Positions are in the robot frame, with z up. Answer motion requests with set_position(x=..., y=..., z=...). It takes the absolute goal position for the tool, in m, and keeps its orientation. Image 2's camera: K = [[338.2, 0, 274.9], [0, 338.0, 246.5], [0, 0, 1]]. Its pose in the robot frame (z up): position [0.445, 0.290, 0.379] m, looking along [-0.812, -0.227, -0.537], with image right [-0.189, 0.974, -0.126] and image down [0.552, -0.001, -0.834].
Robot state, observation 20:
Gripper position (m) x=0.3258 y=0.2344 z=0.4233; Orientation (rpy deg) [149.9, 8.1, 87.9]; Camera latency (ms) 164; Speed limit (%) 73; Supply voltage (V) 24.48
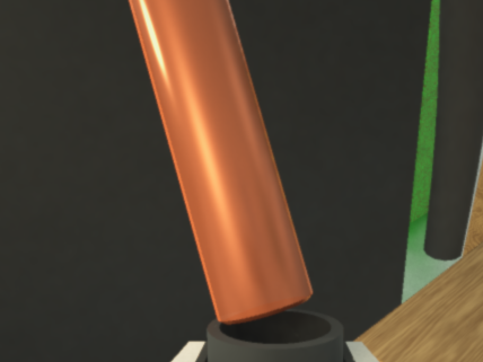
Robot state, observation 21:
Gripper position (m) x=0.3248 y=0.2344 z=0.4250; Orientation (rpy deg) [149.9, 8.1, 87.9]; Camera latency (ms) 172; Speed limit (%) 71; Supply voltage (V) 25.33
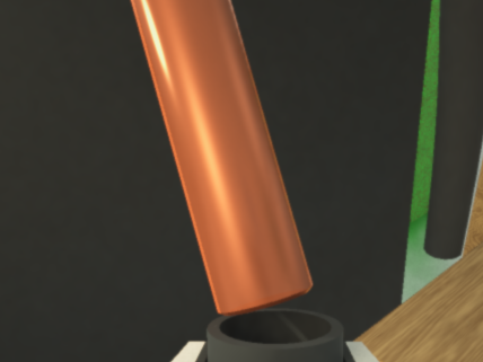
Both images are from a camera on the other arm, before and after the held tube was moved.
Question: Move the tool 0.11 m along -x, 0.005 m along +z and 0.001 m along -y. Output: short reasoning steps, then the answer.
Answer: Now at x=0.3248 y=0.2344 z=0.4250
Move by x=-0.1100 y=-0.0010 z=0.0050
x: 0.3248 - 0.1100 = 0.2148
y: 0.2344 - 0.0010 = 0.2334
z: 0.4250 + 0.0050 = 0.4300
Final answer: set_position(x=0.2148, y=0.2334, z=0.4300)
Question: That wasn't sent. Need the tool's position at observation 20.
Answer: x=0.3258 y=0.2344 z=0.4233
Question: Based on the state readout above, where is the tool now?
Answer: x=0.3248 y=0.2344 z=0.4250
